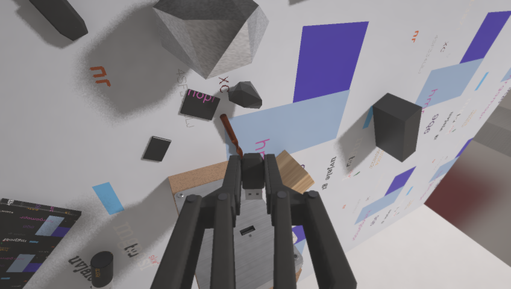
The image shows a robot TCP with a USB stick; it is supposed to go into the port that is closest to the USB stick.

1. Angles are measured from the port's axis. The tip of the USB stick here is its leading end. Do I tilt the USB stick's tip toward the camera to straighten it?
No.

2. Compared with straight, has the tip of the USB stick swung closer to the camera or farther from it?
closer

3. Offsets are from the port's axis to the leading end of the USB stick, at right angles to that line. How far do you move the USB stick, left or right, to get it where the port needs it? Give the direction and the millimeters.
2.7 mm left

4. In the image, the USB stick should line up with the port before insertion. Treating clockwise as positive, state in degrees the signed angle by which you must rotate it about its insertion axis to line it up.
-27°

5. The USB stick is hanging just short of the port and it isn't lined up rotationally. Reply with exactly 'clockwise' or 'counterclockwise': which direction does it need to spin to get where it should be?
counterclockwise

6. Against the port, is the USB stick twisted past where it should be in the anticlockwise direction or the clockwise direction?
clockwise

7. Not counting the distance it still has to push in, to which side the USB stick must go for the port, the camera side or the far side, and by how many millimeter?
To the camera side, 2.6 mm.

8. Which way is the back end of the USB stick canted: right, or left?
It's canted left.

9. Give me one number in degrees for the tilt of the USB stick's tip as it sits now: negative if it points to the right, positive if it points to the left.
-6°

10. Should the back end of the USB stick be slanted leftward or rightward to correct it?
It should be slanted rightward.
